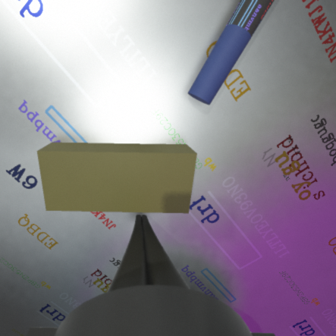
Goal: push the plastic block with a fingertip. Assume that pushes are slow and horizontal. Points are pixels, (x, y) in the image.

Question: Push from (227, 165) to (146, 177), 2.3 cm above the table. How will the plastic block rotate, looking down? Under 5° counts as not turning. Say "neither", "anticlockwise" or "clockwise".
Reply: neither

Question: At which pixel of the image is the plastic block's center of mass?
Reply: (118, 176)
